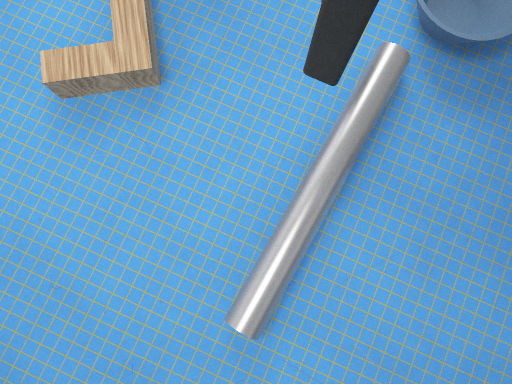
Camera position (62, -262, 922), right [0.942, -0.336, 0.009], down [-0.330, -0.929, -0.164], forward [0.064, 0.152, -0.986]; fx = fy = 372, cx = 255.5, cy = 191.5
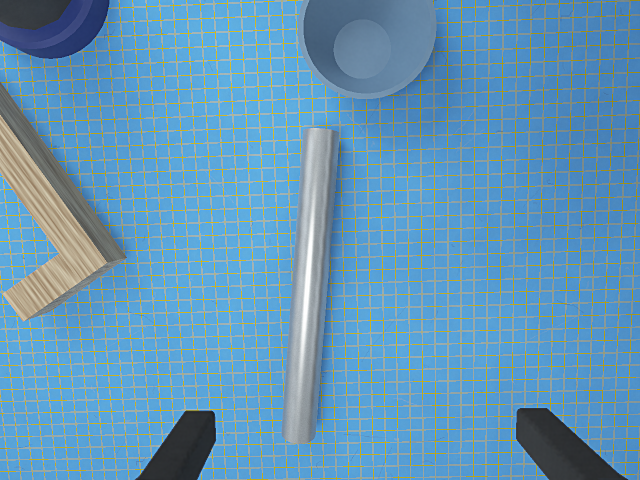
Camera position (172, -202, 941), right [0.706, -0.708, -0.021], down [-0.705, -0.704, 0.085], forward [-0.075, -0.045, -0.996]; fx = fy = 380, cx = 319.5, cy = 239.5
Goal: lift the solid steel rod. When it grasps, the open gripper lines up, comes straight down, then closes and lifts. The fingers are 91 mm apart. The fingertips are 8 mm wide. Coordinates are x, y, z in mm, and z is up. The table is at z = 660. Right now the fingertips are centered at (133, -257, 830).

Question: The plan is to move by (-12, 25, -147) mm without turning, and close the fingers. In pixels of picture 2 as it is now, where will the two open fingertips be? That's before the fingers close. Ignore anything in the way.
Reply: (240, 291) and (372, 289)

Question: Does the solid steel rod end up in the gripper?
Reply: No

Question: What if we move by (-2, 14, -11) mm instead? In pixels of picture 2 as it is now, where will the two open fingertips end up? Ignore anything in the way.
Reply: (192, 382) and (466, 379)

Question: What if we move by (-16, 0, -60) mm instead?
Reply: (230, 375) and (425, 373)
